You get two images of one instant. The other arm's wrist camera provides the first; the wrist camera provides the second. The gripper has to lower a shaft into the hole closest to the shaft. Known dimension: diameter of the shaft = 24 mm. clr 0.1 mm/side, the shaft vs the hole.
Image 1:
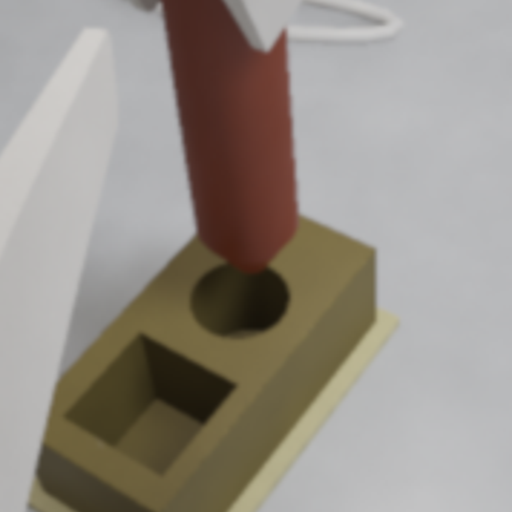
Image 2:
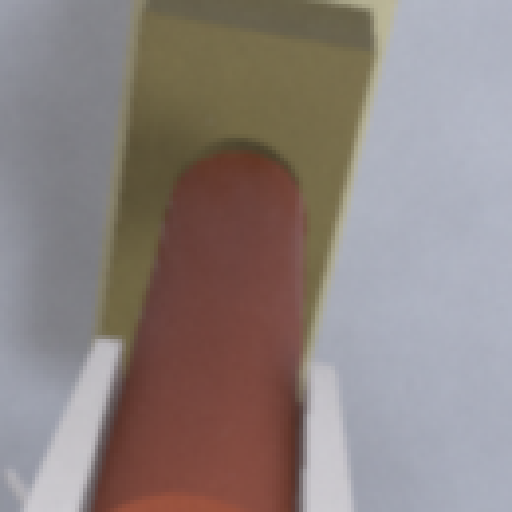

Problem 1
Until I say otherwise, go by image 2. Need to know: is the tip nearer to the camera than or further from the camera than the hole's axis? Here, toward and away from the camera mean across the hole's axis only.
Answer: Nearer
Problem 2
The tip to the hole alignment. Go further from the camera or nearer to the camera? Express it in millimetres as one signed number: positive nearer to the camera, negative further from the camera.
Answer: -6
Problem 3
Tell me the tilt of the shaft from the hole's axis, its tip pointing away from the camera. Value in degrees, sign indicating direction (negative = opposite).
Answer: 0
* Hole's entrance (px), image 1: [239, 298]
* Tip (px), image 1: [251, 262]
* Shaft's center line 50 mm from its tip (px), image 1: [233, 103]
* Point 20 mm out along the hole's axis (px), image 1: [232, 243]
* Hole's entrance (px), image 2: [236, 201]
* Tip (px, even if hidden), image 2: [241, 187]
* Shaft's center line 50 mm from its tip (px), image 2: [223, 313]
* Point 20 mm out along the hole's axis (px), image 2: [230, 244]
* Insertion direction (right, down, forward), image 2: [0.09, -0.58, 0.81]
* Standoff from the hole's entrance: 8 mm
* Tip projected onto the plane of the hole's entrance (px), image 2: [243, 171]
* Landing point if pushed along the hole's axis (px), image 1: [254, 283]
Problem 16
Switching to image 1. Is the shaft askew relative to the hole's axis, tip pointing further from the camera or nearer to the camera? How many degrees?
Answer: 0 deg
